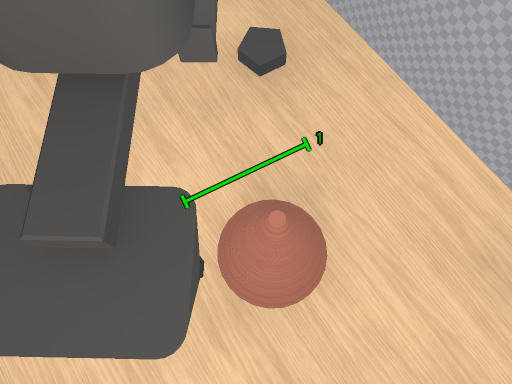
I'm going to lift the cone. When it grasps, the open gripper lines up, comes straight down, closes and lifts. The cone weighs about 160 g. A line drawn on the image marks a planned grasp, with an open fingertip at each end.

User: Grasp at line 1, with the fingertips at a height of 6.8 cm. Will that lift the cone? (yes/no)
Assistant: no
